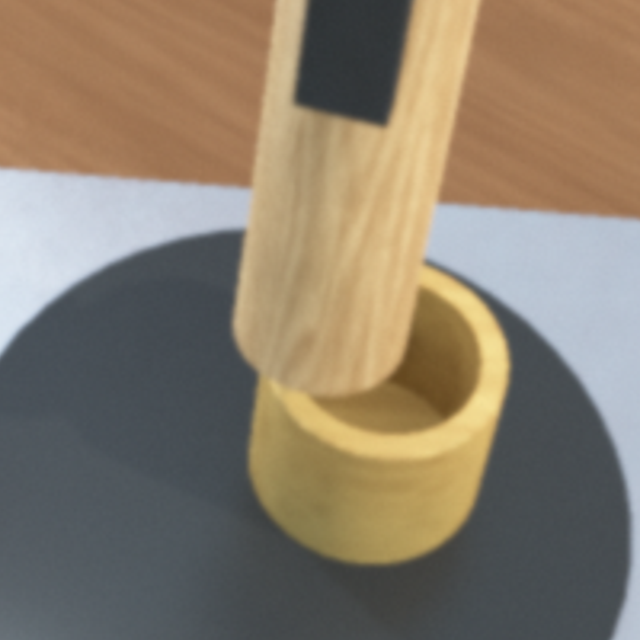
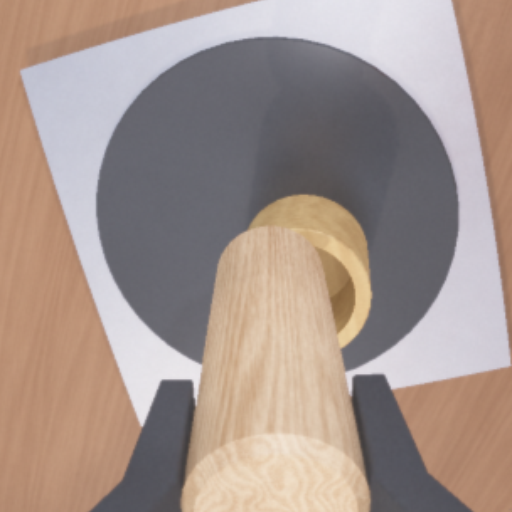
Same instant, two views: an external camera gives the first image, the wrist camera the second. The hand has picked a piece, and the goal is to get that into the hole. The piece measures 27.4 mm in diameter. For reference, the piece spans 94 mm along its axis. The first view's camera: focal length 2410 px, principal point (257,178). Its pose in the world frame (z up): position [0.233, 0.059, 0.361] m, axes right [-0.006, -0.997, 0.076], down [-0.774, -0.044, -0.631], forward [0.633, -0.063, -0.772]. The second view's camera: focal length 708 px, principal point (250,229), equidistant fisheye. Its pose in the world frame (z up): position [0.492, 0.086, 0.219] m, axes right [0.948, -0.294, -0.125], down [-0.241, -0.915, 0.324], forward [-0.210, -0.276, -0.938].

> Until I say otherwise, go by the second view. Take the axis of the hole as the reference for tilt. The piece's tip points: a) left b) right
a
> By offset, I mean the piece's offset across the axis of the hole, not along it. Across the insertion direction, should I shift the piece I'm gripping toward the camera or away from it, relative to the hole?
I should shift it away from the camera.
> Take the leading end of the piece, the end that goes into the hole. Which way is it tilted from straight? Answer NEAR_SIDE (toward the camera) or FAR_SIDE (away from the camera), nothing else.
FAR_SIDE
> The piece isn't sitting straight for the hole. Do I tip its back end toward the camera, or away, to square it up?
Away
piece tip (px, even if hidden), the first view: (318,338)
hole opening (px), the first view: (386,354)
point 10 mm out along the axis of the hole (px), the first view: (394,318)
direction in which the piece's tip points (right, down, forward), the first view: [-0.10, 0.71, 0.70]
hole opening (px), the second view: (298,297)
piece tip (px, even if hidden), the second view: (270,273)
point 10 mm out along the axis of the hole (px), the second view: (296,312)
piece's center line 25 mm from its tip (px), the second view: (271,314)
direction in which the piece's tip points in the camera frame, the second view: [0.01, -0.32, 0.95]
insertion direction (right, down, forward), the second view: [0.13, -0.32, 0.94]
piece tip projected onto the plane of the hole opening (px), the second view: (273,261)
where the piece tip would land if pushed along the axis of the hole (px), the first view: (313,370)
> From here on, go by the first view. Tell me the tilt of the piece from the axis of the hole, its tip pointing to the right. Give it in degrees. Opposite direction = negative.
0
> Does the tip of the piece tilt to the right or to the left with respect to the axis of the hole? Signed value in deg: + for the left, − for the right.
0
